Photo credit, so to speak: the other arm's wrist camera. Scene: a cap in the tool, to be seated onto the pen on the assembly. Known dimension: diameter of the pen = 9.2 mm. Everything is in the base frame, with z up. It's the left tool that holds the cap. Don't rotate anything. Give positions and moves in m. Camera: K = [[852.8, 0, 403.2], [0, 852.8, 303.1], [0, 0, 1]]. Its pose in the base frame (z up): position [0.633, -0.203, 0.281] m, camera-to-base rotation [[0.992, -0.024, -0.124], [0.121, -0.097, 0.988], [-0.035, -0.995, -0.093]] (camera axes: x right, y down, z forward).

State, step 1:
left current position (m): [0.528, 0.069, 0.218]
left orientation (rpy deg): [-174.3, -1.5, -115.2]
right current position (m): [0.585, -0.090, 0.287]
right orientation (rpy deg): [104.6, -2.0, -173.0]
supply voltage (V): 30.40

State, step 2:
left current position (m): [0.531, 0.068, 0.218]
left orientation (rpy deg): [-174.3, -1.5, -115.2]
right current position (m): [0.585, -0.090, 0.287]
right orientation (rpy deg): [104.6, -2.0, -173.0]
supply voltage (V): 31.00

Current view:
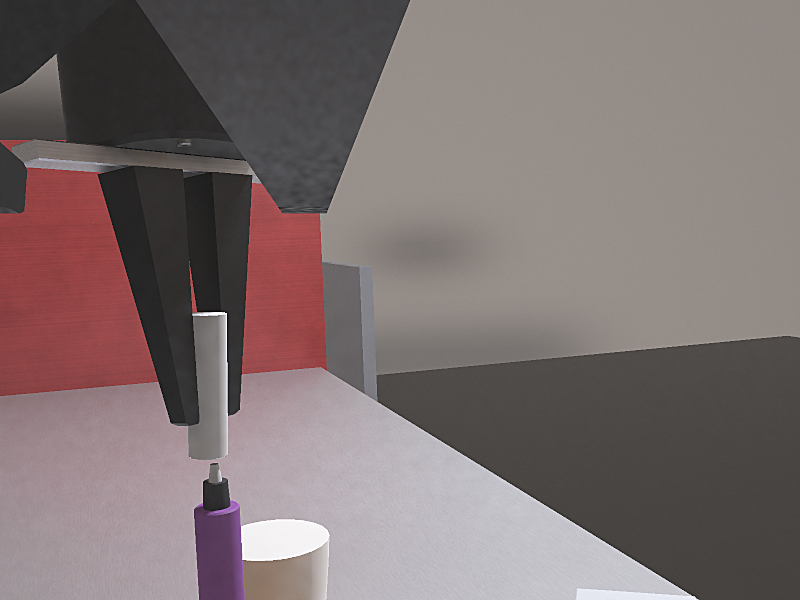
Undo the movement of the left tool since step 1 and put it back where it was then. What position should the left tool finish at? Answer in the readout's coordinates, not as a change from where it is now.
[0.528, 0.069, 0.218]
